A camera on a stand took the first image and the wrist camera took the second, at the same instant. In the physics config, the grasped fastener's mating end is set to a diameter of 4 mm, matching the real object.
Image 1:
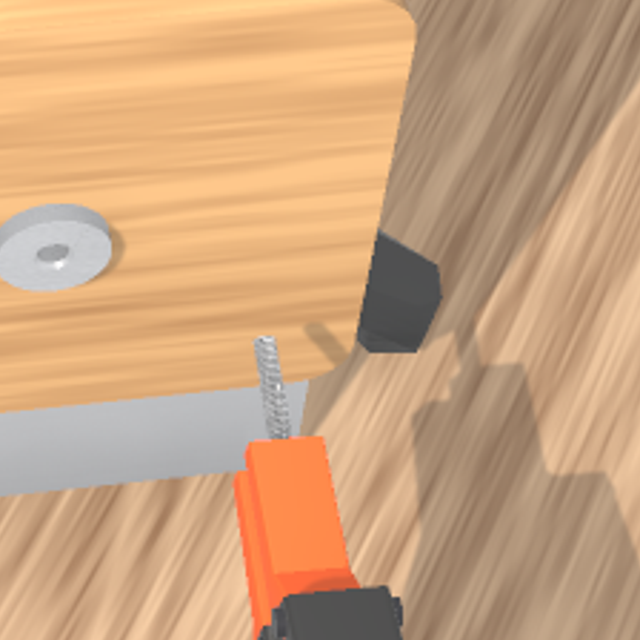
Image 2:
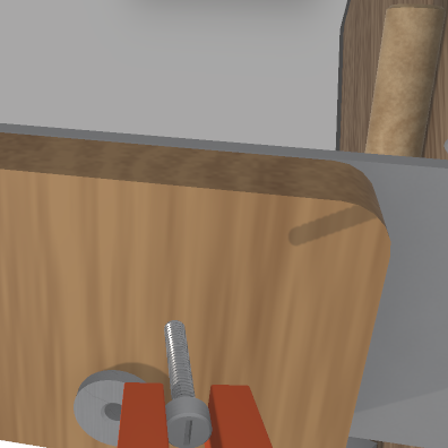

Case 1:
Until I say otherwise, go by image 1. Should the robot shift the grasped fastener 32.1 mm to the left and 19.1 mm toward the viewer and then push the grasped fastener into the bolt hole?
Not yet. Swing the grasped fastener's tail end 3 deg to the right and 11 deg toward the viewer, pivoting on its tip. Then make that move, and slide it straight in.
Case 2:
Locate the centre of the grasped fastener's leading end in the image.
(264, 339)
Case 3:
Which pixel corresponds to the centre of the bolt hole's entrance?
(53, 256)
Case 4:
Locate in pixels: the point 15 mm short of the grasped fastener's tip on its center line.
(278, 423)
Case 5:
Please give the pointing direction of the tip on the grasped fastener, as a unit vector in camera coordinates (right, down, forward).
[-0.11, -0.86, 0.50]
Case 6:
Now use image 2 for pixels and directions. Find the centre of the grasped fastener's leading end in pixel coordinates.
(174, 327)
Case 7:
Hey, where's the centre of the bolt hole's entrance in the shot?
(115, 414)
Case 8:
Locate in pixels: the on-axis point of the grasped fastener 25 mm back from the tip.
(186, 423)
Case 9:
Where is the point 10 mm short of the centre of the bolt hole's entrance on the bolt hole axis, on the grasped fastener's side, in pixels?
(106, 445)
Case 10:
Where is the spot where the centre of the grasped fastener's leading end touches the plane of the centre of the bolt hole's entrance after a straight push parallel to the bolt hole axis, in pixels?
(181, 294)
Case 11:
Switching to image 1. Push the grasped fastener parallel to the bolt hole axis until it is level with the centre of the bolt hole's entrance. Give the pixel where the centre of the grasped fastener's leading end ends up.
(250, 282)
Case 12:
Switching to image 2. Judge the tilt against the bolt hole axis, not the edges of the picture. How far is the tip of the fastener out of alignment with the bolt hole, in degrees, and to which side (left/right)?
12 degrees, left
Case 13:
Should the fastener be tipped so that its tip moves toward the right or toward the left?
Its tip should move toward the right.
